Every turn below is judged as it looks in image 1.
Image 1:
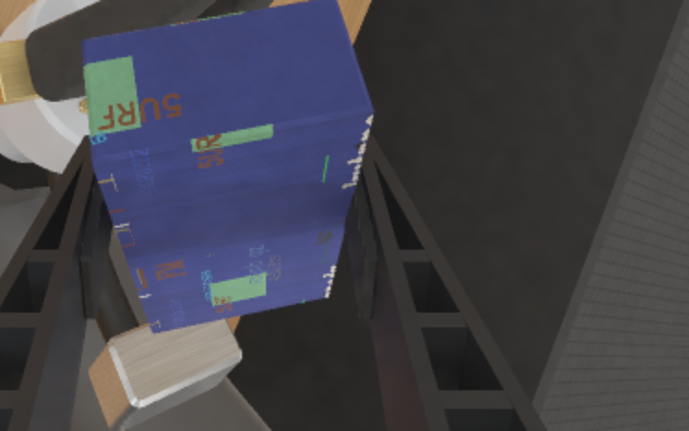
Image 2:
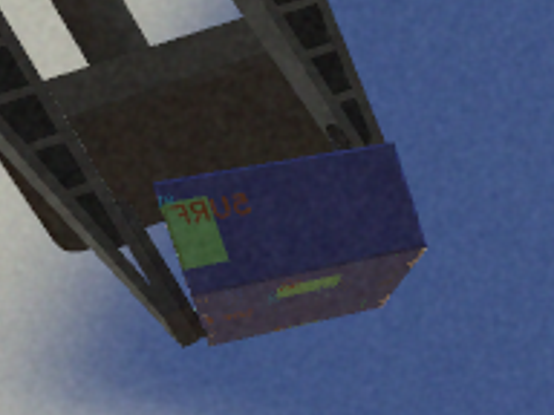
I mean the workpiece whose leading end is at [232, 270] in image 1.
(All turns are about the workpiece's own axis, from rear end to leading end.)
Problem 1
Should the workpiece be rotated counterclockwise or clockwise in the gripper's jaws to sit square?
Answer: clockwise

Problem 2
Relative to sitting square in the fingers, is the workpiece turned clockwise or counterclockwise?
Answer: counterclockwise
